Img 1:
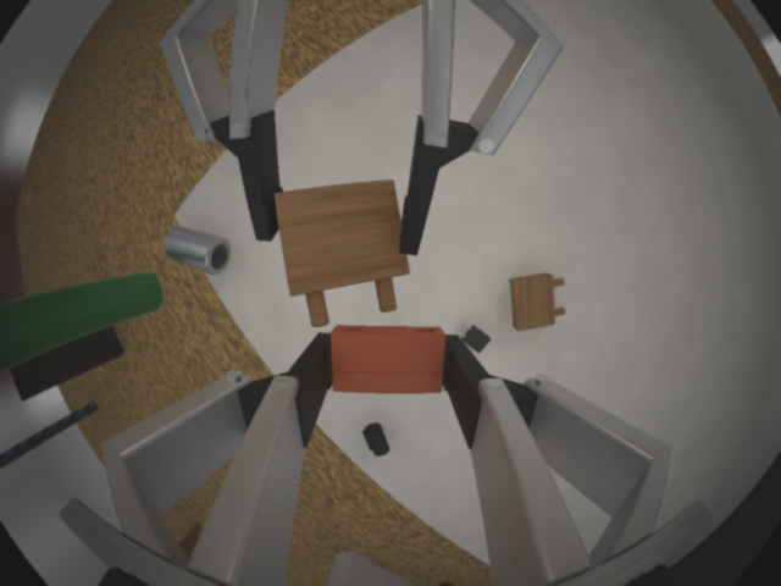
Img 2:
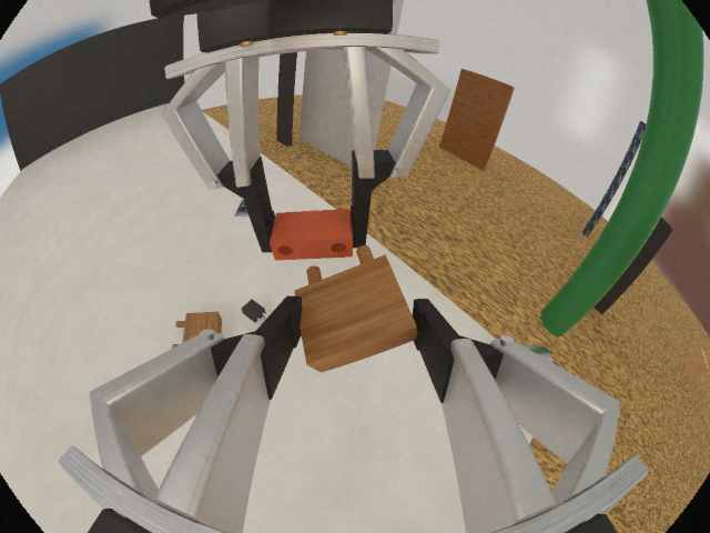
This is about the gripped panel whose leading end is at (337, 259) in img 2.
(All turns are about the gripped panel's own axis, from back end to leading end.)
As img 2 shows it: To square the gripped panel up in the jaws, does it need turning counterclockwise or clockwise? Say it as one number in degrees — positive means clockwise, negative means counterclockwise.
17.3
